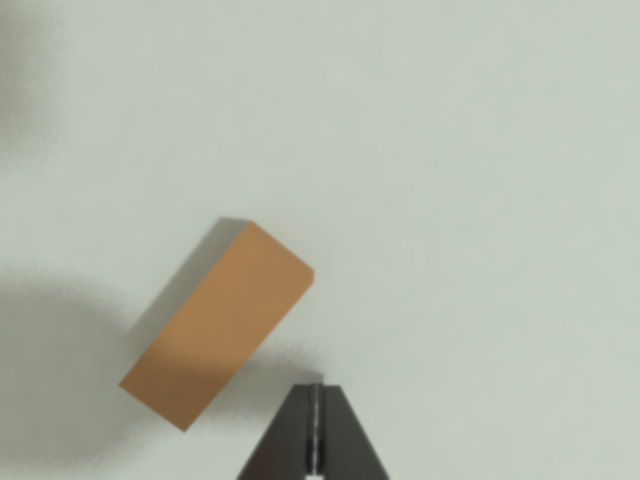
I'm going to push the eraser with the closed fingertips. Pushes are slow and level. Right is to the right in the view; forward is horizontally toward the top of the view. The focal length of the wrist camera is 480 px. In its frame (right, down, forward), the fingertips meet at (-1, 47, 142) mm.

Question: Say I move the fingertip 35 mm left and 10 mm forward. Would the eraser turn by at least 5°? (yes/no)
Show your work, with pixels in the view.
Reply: The push goes from (316, 399) to (196, 367).
In the view, it goes mostly left.
The center of mass is at (218, 326).
The push's line passes below the center of mass.
Pushing left, below the center of mass, turns it clockwise.
Answer: yes

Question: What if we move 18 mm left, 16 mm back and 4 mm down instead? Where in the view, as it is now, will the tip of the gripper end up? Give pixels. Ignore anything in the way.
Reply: (259, 437)

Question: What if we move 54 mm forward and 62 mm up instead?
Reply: (309, 284)
